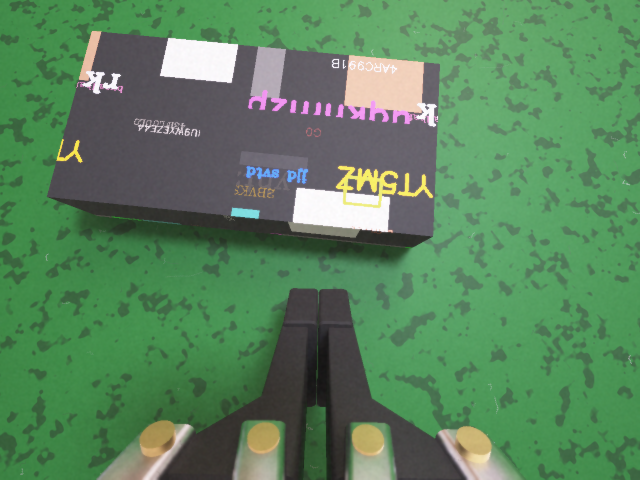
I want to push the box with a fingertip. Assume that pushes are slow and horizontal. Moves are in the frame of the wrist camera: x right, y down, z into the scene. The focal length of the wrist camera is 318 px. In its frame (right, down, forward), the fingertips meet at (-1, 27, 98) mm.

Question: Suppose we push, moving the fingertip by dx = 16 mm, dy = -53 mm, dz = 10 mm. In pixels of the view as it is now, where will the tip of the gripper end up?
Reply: (366, 162)

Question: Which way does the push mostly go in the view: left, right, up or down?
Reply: up

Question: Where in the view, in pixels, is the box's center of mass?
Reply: (258, 144)

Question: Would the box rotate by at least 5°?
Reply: Yes.
